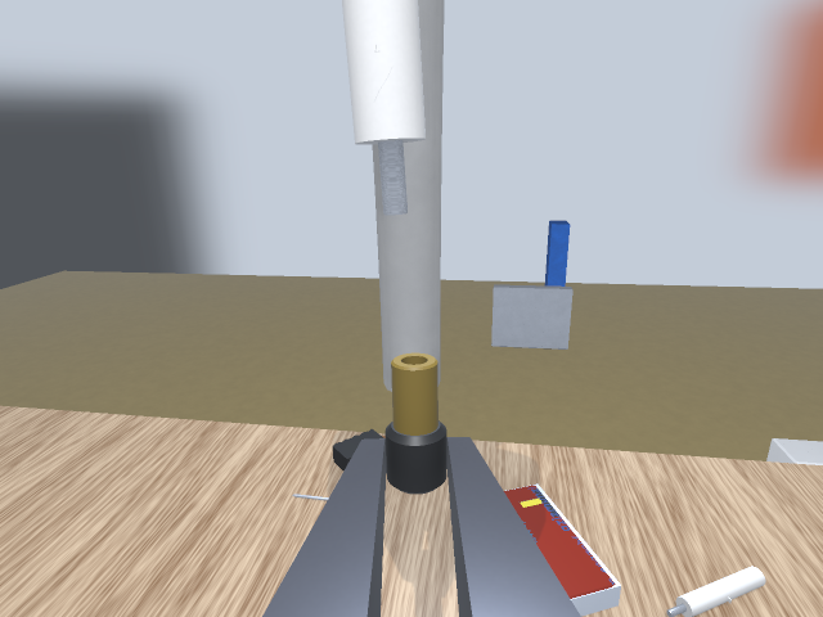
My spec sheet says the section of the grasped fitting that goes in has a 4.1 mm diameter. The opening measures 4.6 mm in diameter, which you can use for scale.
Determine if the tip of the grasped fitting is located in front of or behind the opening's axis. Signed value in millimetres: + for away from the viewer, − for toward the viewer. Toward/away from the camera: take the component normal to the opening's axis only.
1.1
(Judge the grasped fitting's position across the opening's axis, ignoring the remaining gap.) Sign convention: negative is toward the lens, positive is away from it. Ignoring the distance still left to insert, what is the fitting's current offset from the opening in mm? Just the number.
1.1
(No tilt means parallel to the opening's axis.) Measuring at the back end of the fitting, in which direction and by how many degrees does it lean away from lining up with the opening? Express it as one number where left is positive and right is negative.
+3°
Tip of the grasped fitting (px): (395, 214)
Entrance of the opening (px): (414, 359)
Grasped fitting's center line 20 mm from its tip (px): (386, 84)
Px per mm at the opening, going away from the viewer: 1.9
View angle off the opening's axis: 70°
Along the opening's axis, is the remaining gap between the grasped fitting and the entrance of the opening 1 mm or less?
No
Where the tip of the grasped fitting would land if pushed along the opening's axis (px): (399, 358)
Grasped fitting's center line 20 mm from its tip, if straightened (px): (392, 84)
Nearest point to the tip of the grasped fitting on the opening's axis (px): (411, 214)
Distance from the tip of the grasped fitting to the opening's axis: 2.8 mm
